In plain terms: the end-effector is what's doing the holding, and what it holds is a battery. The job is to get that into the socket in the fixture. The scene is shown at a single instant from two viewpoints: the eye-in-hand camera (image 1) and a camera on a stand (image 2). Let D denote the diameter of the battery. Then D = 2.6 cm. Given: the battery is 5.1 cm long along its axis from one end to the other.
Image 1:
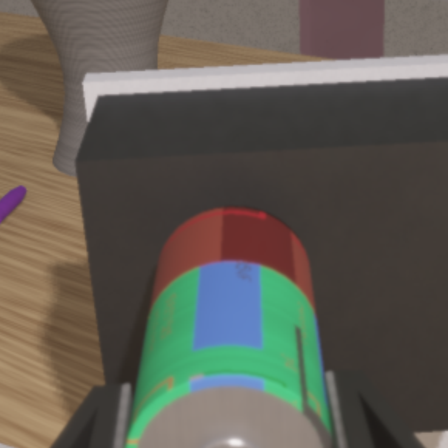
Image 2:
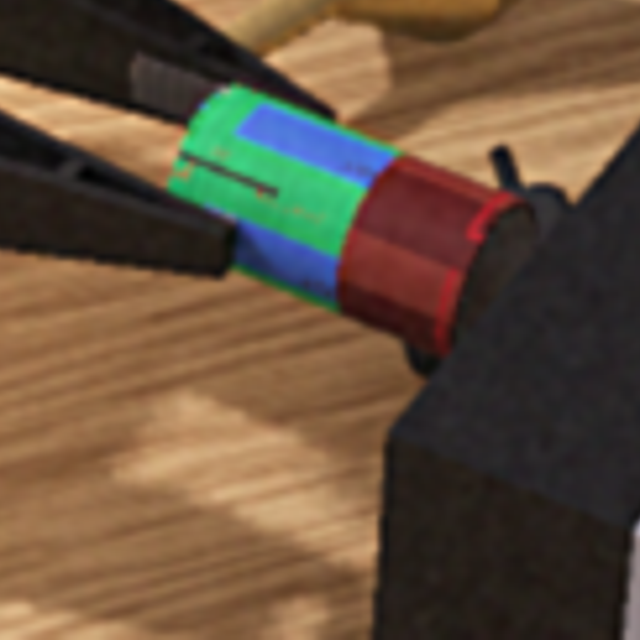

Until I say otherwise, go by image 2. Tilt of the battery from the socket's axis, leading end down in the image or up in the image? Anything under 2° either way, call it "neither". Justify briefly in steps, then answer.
Leading end at (496,284)
50 mm back along its center line: (207,166)
If it were straight, that would be at (201,171)
The difference has a component of 7.0 px up in the image
At about 6.66 px/mm, that's 7.0 / 6.66 = 1.1 mm
Its back end leans asin(1.1 / 50) = 1° that way, so its leading end points down in the image
Answer: neither
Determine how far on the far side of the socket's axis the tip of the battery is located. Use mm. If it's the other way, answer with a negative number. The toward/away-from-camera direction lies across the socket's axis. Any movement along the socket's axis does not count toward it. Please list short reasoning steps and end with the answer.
Image 2: leading end at (496,284), socket at (557,335)
Image 1: leading end at (233,276), socket at (234,274)
Let g be the gap along the axis, d the offset away from image 2's camera, and s the offset downward in image 2
s ≈ -3.8 mm
In image 2 it looks 10.8 mm out along the axis: 0.96 g - 0.3 d = 10.8
In image 1 it looks -0.2 mm across the axis (right is positive): -0.74 d + 0.67 s = -0.2
Solving: g = 10.3 mm, d = -3.2 mm
Answer: -3.2
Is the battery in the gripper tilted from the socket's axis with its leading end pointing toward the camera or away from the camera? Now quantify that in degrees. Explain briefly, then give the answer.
Leading end at (496,284)
50 mm back along its center line: (207,166)
If it were straight, that would be at (201,171)
The difference has a component of 3.0 px away from the camera
At about 2.47 px/mm, that's 3.0 / 2.47 = 1.2 mm
Its back end leans asin(1.2 / 50) = 1° that way, so its leading end points toward the camera
Answer: toward, 1°
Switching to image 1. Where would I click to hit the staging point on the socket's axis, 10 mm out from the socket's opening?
(235,300)
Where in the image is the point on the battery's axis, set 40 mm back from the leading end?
(230,416)
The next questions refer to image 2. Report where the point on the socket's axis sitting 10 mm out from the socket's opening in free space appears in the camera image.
(496,311)
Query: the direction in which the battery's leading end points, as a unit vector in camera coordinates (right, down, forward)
[0.86, 0.27, -0.44]
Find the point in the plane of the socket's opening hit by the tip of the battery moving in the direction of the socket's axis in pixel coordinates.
(559,308)
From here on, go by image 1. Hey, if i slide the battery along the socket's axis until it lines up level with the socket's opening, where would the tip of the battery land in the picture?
(232,249)
